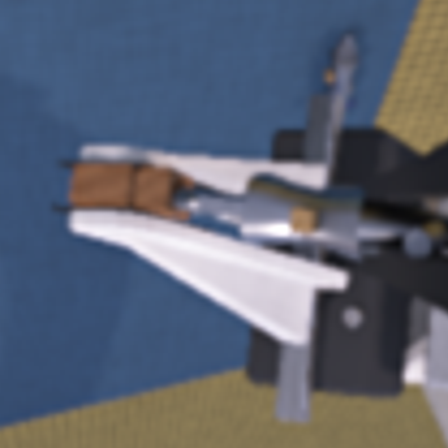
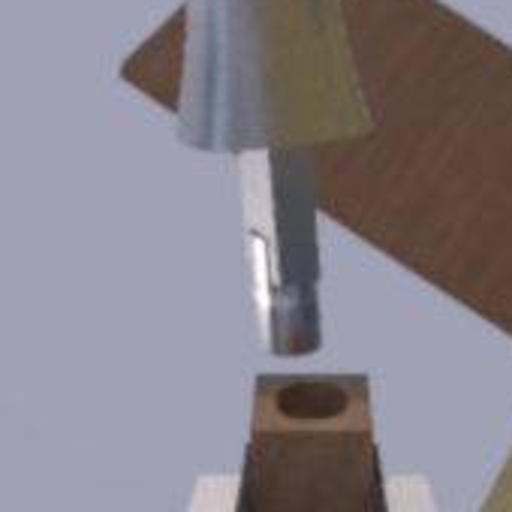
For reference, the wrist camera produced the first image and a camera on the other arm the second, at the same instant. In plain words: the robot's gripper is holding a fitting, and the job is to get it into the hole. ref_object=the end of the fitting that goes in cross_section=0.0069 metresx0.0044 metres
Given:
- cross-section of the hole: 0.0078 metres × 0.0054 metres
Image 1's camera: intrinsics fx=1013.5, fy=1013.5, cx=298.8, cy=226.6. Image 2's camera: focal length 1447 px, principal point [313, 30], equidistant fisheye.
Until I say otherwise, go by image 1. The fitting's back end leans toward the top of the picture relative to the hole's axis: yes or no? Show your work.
Tip at [182, 198]
50 mm back along its center line: [422, 229]
If it were straight, that would be at [427, 210]
The difference has a component of 19.2 px toward the bottom of the picture
At about 5.47 px/mm, that's 19.2 / 5.47 = 3.5 mm
Its back end leans asin(3.5 / 50) = 4° that way, so its tip points toward the top of the picture
=> no

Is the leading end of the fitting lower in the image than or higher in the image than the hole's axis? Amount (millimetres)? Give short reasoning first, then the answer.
Tip at [182, 198], hole at [180, 193]
Gap along the axis ≈ 3.0 mm
Pushed straight in, it lands at [169, 197]
Its miss has a component of 4.7 px toward the bottom of the picture
Scale that way ≈ 4.91 px/mm
Offset = 4.7 / 4.91 = 1.0 mm
=> 1.0 mm lower

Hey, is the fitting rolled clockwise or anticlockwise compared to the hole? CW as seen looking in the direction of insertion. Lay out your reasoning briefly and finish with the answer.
Across its tip, its midline runs from [182, 208] to [183, 187]
Matched to the hole, that would run from [180, 208] to [185, 187]
So it's rolled about 17° anticlockwise
=> anticlockwise

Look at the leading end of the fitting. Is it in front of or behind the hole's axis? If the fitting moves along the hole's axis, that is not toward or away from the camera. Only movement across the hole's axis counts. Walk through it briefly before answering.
Image 1: tip at [182, 198], hole at [180, 193]
Image 2: tip at [289, 344], hole at [311, 400]
Let g be the gap along the axis, d the offset away from image 1's camera, and s the offset downward in image 1
s ≈ 1.0 mm
In image 1 it looks 0.5 mm out along the axis: 0.89 g + 0.46 d = 0.5
In image 2 it looks 4.4 mm out along the axis: 0.93 g - 0.37 d - 0.06 s = 4.4
Solving: g = 3.0 mm, d = -4.6 mm
=> in front

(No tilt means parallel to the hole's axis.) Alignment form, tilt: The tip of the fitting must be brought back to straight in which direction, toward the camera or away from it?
The tip must be brought back 2° toward the camera.

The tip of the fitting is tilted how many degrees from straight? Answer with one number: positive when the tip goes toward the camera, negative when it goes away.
-2°

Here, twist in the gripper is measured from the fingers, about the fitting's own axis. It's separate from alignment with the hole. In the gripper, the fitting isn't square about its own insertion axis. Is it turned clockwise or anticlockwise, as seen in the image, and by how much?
anticlockwise, 7°
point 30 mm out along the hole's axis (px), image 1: [317, 200]
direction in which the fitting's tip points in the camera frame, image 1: [-0.92, -0.13, 0.38]
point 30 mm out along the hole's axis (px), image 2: [311, 4]
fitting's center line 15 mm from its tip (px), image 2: [273, 155]
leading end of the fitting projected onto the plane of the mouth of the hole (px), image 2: [289, 379]

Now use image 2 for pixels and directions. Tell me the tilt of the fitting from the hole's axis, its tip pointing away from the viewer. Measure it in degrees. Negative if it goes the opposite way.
-2
